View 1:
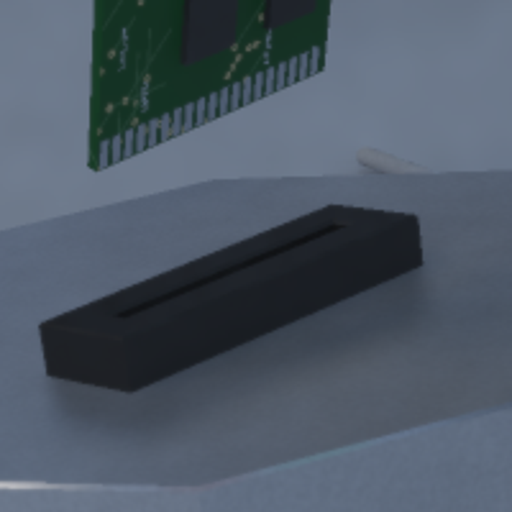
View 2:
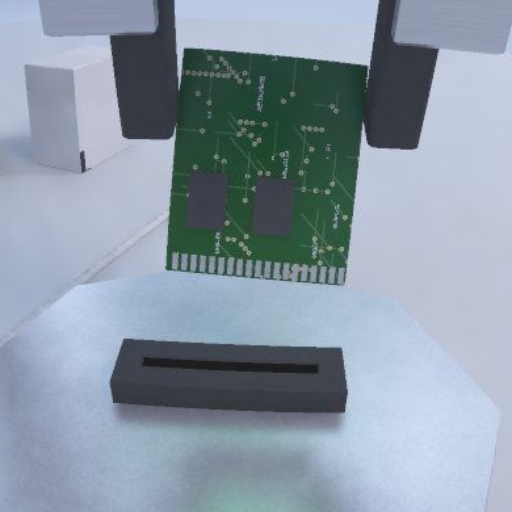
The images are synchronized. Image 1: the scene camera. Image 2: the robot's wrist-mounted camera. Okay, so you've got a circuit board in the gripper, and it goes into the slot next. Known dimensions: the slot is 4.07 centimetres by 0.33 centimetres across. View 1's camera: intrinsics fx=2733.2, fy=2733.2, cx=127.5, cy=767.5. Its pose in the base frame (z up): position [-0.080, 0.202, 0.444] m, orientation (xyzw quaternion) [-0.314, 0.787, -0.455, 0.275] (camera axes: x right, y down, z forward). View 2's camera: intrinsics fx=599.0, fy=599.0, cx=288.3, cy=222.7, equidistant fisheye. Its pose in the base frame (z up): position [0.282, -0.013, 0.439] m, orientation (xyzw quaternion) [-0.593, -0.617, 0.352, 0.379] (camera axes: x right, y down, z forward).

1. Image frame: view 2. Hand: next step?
Swing the circuit board's upper end 4° left and 19° towards the camera, pivoting on its leading end. Move the circuit board 5.6 mm left and 4.9 mm towards the camera. Then guide it straight in.

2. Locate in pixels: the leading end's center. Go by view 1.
x=209, y=118

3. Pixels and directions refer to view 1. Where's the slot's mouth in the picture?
x=233, y=266

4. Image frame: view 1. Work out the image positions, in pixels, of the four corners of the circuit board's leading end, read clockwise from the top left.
x=88, y=168, x=314, y=67, x=323, y=72, x=97, y=173

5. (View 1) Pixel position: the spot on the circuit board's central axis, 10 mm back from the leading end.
x=214, y=43

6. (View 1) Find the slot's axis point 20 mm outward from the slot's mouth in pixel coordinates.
x=212, y=111

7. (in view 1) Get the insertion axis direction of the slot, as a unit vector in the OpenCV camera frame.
[0.15, 0.89, 0.44]

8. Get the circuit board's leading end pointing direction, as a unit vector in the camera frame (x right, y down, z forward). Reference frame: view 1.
[-0.04, 0.74, 0.68]

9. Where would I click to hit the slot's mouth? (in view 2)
x=229, y=364

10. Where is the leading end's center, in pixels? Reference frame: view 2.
x=255, y=277

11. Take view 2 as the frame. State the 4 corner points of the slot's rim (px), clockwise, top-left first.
x=143, y=355, x=317, y=362, x=318, y=372, x=141, y=364

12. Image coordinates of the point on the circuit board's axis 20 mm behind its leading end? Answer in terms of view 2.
x=263, y=185

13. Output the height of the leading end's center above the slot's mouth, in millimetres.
20.8

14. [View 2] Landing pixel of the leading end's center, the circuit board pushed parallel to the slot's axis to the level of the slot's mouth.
x=253, y=351

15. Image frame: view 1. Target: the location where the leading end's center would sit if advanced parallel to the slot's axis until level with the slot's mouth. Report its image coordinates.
x=231, y=283
